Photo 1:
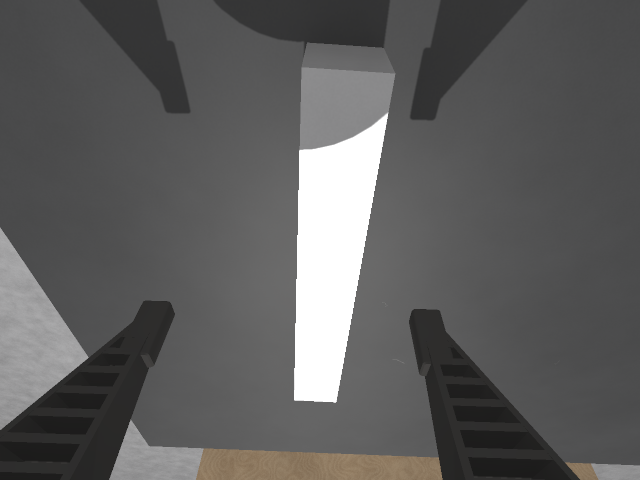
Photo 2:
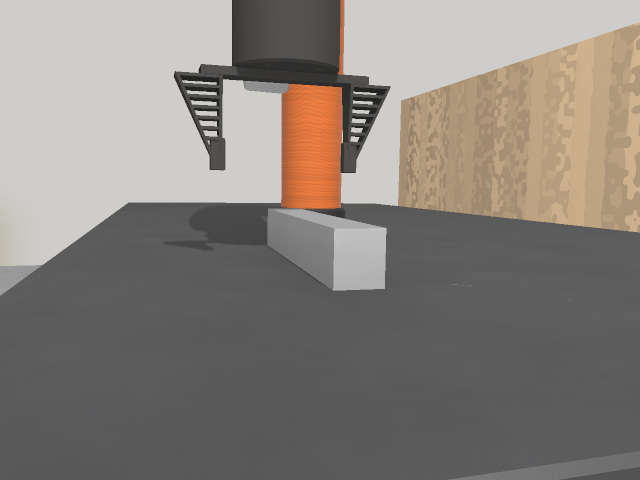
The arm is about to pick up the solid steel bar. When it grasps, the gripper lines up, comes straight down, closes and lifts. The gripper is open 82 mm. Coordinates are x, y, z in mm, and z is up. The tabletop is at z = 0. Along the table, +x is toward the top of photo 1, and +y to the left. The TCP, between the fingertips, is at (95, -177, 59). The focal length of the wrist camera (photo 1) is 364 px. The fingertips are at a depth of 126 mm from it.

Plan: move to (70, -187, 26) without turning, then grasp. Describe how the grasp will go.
It's held firmly, and lifts cleanly.

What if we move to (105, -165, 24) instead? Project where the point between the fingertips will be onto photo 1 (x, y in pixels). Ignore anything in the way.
(268, 227)

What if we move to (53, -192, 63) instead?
(332, 385)

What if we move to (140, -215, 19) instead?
(404, 140)

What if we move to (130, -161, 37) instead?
(245, 192)
